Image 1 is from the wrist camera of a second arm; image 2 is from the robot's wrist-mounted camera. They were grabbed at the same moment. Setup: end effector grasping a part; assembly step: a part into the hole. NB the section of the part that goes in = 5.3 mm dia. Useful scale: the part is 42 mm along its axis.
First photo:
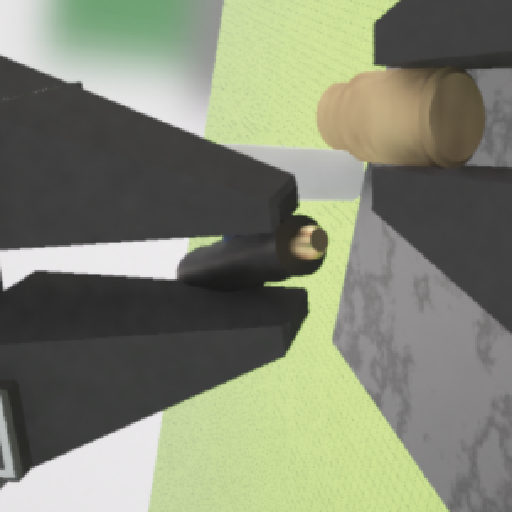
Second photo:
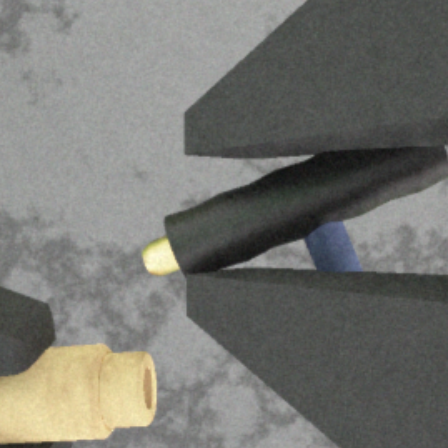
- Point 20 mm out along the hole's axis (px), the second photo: (282,380)
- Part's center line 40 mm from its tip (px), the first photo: (203,272)
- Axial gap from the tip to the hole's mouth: 2.9 mm
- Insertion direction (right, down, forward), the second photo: [-0.99, 0.09, 0.14]
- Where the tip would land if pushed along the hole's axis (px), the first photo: (331,242)
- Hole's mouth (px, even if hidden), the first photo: (341,116)
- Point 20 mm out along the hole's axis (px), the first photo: (268,116)
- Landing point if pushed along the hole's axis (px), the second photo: (128,264)
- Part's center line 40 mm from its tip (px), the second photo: (417,151)

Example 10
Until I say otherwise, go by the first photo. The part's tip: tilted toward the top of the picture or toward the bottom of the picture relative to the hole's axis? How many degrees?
Up, 17°

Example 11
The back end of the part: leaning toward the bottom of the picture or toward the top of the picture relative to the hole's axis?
Down

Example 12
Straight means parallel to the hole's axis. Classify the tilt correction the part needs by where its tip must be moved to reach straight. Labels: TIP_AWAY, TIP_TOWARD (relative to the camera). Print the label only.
TIP_AWAY
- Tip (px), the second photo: (148,262)
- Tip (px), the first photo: (319,239)
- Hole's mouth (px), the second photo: (148,387)
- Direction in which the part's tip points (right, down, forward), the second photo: [-0.91, 0.38, 0.15]

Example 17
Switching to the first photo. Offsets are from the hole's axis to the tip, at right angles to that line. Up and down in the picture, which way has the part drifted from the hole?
Down

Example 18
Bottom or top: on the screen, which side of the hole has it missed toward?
bottom

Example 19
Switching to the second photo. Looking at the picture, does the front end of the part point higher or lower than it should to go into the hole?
lower

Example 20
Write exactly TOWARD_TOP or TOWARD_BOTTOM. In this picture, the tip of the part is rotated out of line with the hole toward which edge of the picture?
TOWARD_BOTTOM
